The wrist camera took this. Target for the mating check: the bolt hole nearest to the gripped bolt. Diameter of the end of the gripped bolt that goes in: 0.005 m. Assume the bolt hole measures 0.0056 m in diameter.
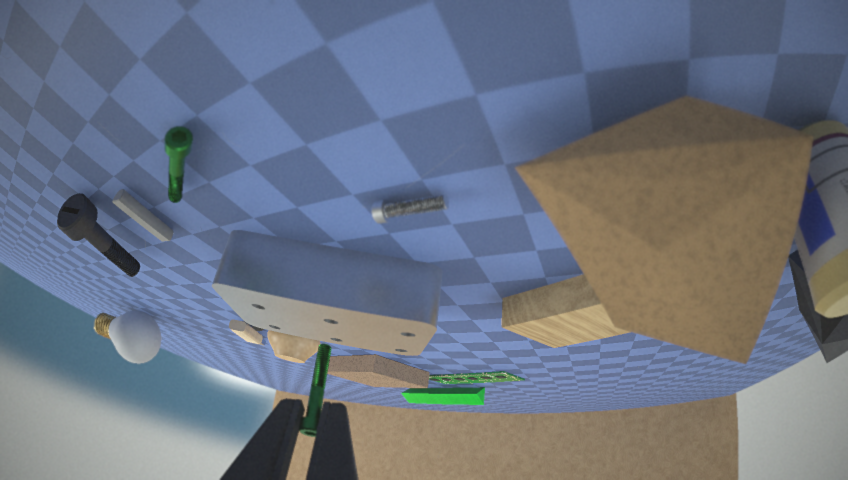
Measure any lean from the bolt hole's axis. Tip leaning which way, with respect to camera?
Away from the camera.
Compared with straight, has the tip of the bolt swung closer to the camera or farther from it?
farther
